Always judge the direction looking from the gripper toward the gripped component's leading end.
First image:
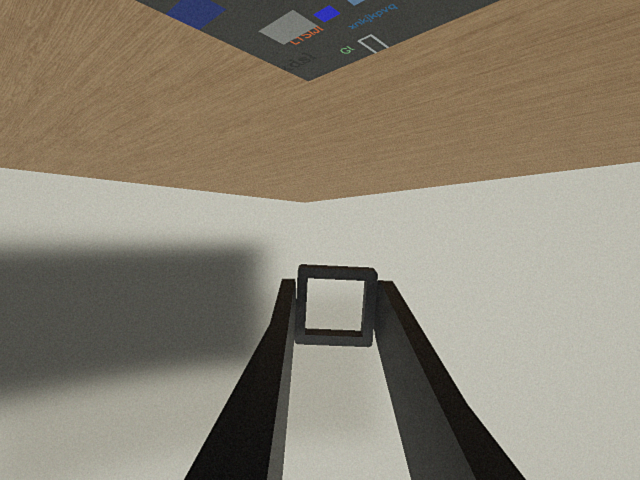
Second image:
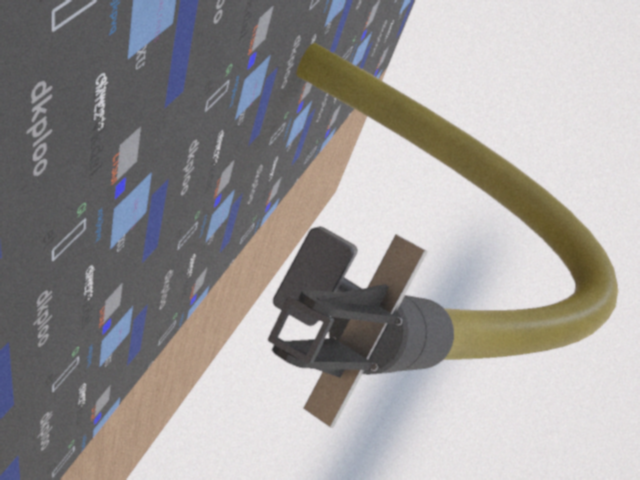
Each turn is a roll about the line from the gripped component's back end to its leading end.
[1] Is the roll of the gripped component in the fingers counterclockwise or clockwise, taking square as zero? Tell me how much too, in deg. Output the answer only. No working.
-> 2° clockwise
